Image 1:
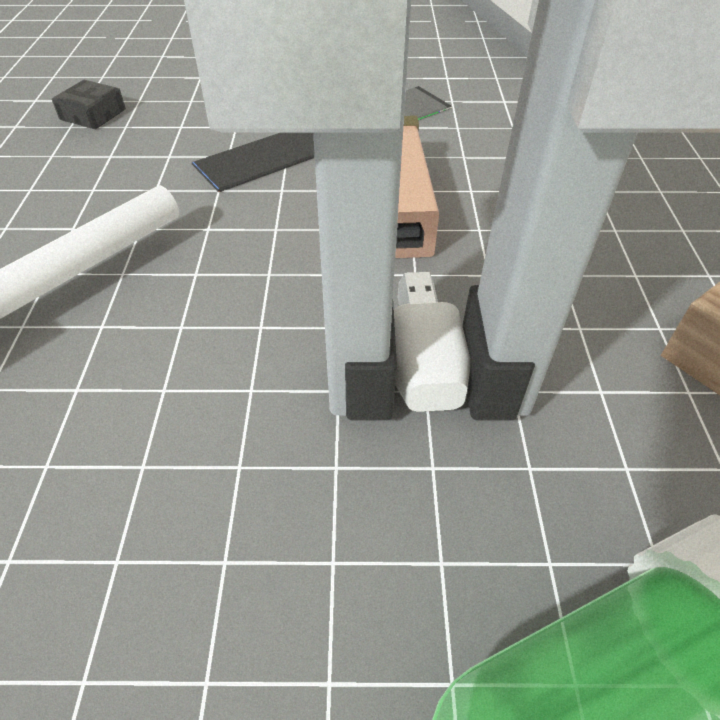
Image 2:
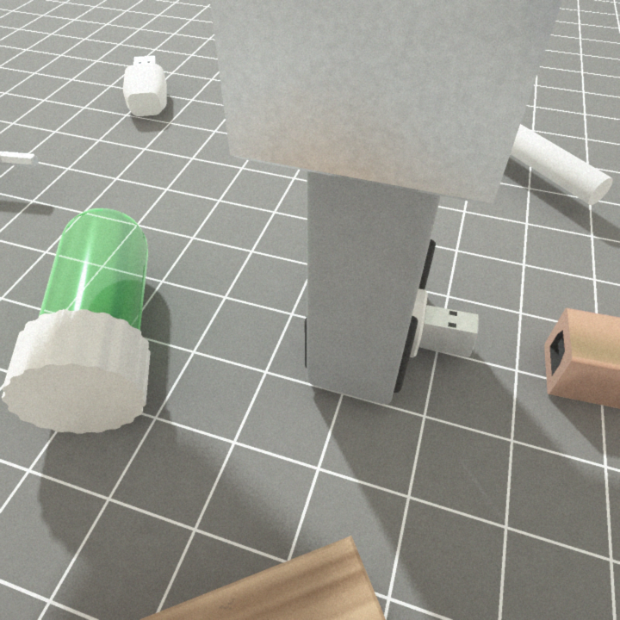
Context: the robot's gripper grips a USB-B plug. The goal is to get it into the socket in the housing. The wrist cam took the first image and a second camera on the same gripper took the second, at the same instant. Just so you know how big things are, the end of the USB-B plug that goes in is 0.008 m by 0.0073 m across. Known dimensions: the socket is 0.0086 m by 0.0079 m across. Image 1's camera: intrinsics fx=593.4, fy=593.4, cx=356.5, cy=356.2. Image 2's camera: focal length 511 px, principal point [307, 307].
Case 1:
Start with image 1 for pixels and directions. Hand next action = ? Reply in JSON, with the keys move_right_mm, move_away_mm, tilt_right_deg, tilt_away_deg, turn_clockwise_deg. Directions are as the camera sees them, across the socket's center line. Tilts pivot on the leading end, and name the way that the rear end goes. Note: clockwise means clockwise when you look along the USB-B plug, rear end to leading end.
{"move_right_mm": 0.1, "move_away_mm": 0.2, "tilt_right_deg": 0, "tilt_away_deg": 0, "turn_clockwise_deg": 0}
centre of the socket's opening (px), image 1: [407, 235]
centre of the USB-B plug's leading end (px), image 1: [415, 283]
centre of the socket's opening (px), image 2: [557, 351]
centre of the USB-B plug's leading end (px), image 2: [474, 334]
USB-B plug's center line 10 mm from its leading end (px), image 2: [430, 325]
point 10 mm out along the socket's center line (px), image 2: [510, 342]
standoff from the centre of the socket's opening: 18.0 mm
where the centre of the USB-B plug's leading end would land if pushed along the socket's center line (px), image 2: [557, 349]
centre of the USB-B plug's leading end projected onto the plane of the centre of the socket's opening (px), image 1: [406, 235]
